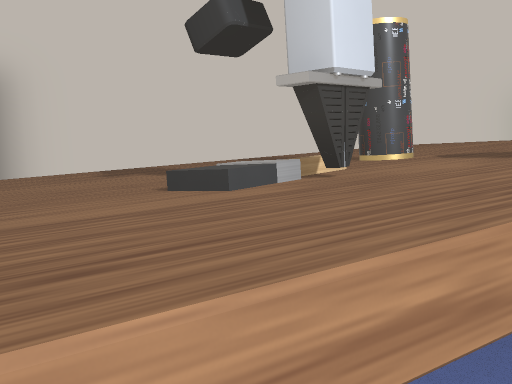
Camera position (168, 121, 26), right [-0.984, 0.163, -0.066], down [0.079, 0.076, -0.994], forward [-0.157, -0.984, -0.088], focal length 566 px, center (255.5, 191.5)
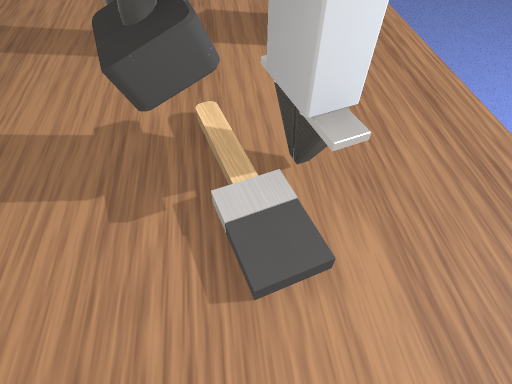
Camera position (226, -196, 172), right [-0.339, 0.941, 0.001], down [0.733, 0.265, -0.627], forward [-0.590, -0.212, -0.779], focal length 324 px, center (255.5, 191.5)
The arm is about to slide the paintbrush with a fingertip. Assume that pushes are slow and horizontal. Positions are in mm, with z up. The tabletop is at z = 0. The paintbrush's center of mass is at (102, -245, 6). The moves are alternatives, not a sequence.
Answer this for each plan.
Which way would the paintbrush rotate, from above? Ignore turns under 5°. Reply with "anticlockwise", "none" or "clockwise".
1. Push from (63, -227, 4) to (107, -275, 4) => anticlockwise
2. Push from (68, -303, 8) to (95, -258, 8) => clockwise
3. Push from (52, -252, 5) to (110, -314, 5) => anticlockwise
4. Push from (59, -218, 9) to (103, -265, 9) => anticlockwise
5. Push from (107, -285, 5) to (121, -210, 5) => anticlockwise
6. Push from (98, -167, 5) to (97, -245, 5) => none
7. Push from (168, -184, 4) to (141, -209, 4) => none
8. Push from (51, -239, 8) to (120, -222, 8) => clockwise
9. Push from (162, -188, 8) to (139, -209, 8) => none
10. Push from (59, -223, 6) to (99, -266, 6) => anticlockwise
